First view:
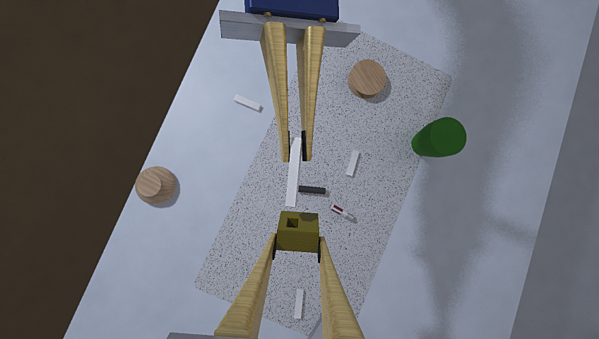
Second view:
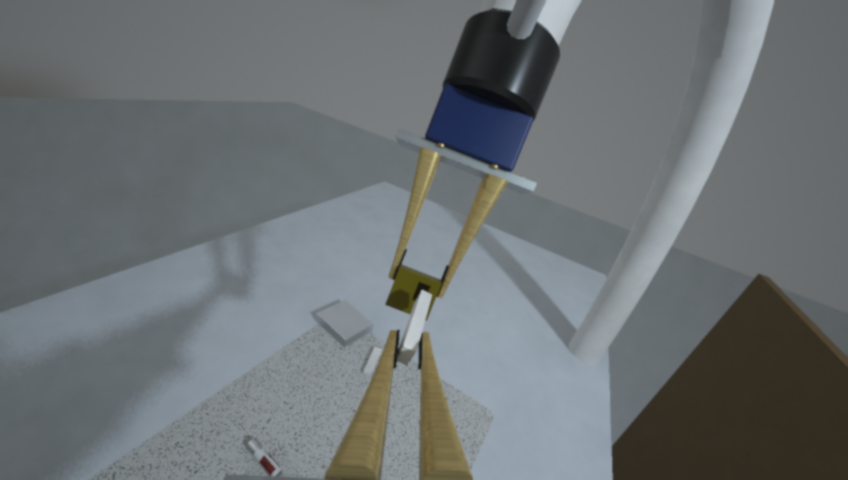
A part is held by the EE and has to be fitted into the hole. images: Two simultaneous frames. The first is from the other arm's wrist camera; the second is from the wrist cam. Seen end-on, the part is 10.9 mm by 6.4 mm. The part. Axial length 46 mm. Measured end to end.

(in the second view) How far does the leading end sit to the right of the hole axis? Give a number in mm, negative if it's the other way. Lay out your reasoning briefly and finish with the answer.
Leading end at (423, 298), hole at (420, 293)
Gap along the axis ≈ 11.7 mm
Pushed straight in, it lands at (423, 294)
Its miss has a component of 2.7 px to the right
Scale that way ≈ 1.65 px/mm
Offset = 2.7 / 1.65 = 1.6 mm
Answer: 1.6
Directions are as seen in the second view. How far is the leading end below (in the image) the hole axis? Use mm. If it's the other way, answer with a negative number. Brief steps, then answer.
Leading end at (423, 298), hole at (420, 293)
Gap along the axis ≈ 11.7 mm
Pushed straight in, it lands at (423, 294)
Its miss has a component of 1.3 px toward the bottom of the picture
Scale that way ≈ 1.64 px/mm
Offset = 1.3 / 1.64 = 0.8 mm
Answer: 0.8
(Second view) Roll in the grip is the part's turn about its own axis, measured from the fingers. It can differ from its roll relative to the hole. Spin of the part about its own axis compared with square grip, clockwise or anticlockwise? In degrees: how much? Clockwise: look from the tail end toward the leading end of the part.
clockwise, 21°
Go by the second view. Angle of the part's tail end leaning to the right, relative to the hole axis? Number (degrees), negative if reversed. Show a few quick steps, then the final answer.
Leading end at (423, 298)
30 mm back along its center line: (412, 333)
If it were straight, that would be at (422, 311)
The difference has a component of 10.2 px to the left
At about 2.04 px/mm, that's 10.2 / 2.04 = 5.0 mm
Its tail end leans asin(5.0 / 30) = 10° that way, so its leading end points to the right
Answer: -10
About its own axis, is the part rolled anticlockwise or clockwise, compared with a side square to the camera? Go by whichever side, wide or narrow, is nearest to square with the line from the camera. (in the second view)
clockwise
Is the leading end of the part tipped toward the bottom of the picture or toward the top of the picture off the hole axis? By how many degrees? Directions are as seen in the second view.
up, 22°
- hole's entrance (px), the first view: (292, 222)
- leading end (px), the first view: (291, 206)
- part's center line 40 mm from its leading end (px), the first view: (296, 147)
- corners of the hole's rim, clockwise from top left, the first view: (288, 217), (298, 217), (297, 227), (286, 226)
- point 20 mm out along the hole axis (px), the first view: (294, 195)
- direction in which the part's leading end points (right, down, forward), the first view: [-0.09, 0.99, -0.08]
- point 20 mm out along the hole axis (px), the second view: (420, 300)
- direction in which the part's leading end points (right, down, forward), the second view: [0.17, -0.42, 0.89]
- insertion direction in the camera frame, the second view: [0.00, -0.05, 1.00]
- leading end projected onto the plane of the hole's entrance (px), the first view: (290, 221)
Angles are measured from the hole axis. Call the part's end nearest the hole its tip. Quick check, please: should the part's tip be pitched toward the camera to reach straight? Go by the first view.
No
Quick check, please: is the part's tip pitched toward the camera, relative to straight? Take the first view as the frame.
Yes
